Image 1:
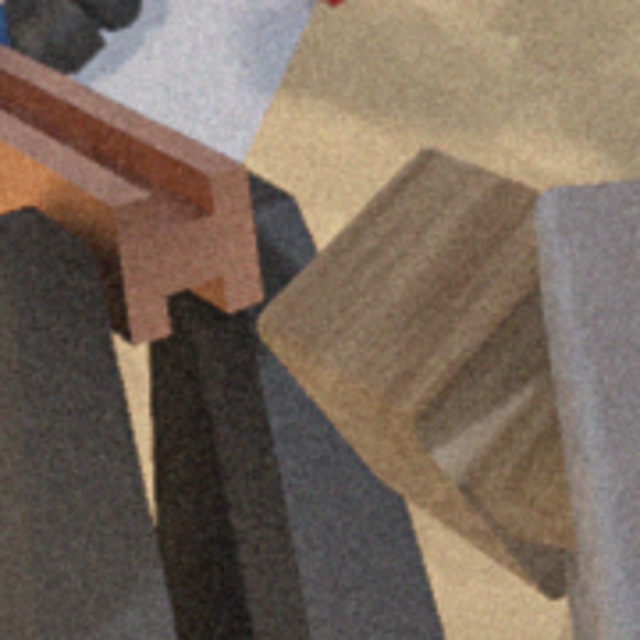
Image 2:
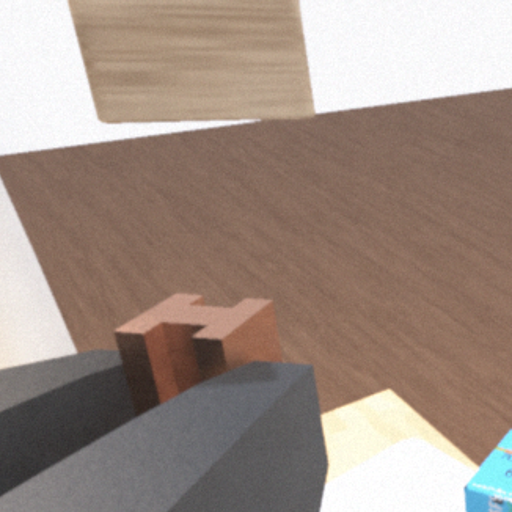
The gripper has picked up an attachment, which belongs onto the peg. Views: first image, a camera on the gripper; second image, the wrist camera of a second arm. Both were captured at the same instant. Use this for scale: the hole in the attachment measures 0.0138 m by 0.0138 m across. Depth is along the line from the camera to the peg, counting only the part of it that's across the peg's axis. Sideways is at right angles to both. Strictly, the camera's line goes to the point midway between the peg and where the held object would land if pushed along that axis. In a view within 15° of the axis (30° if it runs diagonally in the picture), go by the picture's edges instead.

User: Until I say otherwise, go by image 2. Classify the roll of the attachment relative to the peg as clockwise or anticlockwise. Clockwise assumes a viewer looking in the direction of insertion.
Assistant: anticlockwise

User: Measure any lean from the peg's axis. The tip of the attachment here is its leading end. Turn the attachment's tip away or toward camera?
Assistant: away

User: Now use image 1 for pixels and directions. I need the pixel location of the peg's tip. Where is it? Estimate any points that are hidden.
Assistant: [190, 254]

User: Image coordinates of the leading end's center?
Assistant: [407, 314]

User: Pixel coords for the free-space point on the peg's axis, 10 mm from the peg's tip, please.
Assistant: [245, 288]

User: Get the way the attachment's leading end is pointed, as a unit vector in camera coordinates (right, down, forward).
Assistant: [-0.53, -0.10, 0.84]

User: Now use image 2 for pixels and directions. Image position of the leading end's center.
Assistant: [212, 111]

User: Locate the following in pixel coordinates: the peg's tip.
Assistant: [197, 314]

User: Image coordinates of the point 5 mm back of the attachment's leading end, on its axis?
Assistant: [202, 62]

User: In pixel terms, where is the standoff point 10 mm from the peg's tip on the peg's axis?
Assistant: [181, 237]

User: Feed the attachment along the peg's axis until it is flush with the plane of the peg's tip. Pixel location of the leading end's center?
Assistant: [249, 317]

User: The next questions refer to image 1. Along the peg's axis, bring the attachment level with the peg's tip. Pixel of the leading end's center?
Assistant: [253, 229]
